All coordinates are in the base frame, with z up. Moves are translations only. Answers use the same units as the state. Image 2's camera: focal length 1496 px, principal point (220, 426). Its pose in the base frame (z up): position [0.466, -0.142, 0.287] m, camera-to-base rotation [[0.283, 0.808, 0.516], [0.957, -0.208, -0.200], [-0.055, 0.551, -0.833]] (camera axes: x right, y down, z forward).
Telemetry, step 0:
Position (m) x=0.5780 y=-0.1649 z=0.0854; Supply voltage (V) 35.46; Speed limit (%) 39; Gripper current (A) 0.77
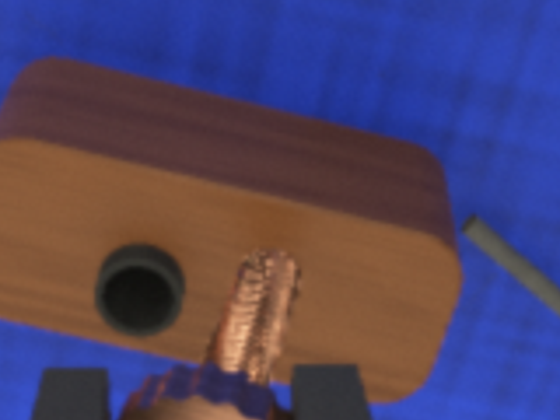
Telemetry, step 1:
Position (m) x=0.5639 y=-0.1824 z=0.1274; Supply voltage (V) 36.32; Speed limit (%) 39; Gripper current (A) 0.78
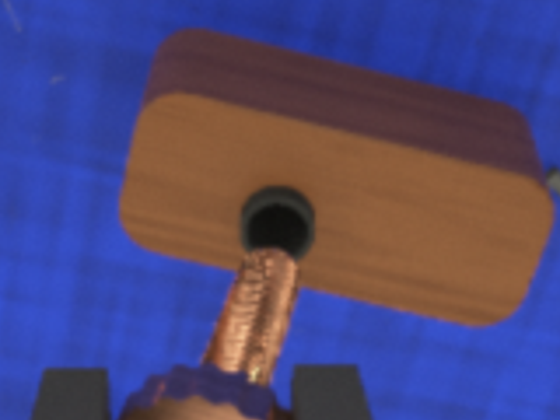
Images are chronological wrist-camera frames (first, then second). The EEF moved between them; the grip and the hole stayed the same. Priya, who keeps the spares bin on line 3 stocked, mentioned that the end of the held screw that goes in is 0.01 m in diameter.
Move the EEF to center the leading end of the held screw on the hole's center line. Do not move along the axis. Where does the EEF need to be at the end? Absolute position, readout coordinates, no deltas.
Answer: x=0.5775 y=-0.1861 z=0.1274

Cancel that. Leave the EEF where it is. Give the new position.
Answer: x=0.5639 y=-0.1824 z=0.1274

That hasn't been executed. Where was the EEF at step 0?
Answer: x=0.5780 y=-0.1649 z=0.0854
